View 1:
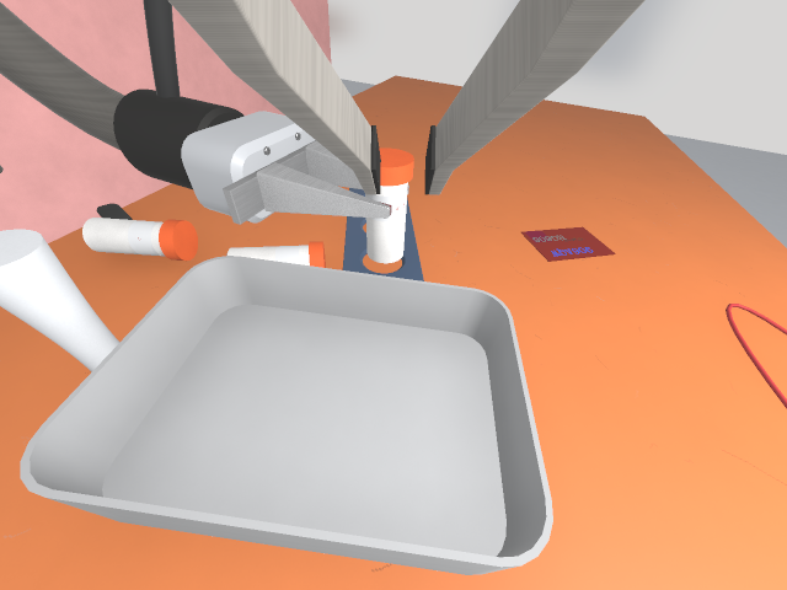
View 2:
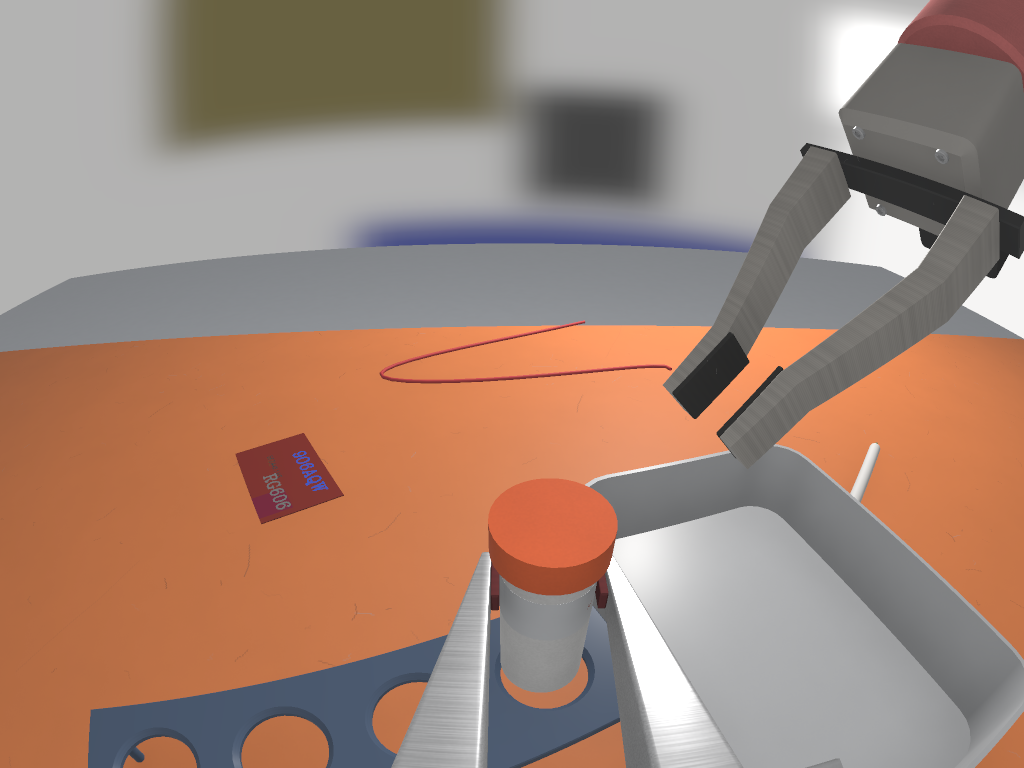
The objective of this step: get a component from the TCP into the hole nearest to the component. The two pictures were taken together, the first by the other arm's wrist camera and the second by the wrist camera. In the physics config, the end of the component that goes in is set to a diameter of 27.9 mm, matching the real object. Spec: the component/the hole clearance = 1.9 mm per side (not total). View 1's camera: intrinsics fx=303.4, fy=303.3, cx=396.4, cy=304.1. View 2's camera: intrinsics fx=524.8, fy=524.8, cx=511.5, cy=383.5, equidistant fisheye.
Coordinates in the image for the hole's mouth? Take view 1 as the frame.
(382, 258)

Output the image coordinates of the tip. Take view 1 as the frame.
(385, 253)

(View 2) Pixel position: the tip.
(540, 660)

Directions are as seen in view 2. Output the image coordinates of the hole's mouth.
(544, 669)

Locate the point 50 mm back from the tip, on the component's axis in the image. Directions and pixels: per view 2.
(548, 571)

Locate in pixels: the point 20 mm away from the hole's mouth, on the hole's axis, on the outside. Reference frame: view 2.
(548, 637)

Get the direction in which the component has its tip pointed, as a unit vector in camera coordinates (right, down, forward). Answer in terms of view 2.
[-0.01, 0.87, 0.49]

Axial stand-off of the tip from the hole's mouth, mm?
4.1 mm

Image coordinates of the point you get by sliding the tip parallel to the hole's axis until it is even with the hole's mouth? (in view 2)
(539, 666)

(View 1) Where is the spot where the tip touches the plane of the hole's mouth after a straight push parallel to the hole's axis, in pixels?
(385, 257)

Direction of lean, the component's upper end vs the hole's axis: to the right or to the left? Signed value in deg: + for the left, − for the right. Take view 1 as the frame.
3

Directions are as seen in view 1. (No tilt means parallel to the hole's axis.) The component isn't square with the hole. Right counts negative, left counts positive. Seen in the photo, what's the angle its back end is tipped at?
3°

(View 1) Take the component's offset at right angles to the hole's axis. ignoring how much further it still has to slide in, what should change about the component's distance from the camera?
make it closer

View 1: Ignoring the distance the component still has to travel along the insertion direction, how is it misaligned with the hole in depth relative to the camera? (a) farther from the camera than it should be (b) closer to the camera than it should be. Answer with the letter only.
a

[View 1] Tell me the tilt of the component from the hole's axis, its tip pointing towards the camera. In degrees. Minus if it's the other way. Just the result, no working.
1

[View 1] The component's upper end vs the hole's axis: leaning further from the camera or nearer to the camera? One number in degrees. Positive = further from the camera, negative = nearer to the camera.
1
